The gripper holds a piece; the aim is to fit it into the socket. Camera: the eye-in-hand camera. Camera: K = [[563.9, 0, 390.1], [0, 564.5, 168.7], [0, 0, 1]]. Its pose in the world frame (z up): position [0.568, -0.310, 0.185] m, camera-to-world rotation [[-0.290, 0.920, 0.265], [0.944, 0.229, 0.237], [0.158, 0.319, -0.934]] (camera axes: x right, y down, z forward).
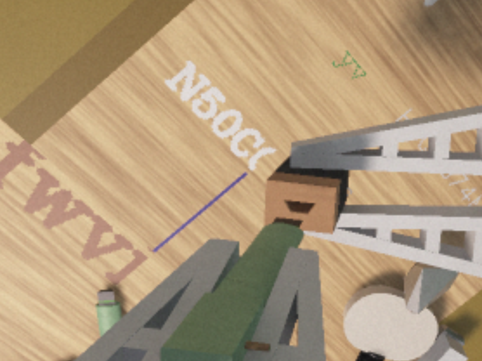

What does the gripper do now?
It's lined up and straight, so slide it straight in.
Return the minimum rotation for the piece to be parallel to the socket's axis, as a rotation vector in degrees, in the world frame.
[0, 0, 0]
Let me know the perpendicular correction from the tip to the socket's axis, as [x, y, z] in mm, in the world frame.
[0.0, 0.0, 0.0]
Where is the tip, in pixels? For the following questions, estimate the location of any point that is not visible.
(289, 222)
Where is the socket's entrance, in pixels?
(299, 207)
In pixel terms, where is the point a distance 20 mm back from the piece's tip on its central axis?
(261, 266)
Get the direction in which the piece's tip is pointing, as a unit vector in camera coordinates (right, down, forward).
[0.06, -0.26, 0.96]
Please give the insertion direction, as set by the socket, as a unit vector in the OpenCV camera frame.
[0.06, -0.26, 0.96]
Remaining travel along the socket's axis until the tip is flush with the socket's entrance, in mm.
9.1 mm
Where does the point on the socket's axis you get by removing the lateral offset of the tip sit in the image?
(289, 222)
